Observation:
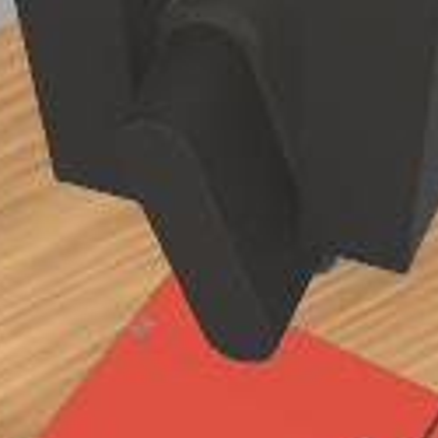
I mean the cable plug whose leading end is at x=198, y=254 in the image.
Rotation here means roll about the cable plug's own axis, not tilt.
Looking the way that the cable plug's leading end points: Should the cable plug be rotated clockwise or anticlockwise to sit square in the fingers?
anticlockwise
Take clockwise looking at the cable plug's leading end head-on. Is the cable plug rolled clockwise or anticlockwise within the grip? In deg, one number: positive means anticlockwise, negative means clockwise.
19
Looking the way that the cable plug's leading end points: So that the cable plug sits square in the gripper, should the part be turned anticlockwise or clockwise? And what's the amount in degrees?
19 degrees anticlockwise
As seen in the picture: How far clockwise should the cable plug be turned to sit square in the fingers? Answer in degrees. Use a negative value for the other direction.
19
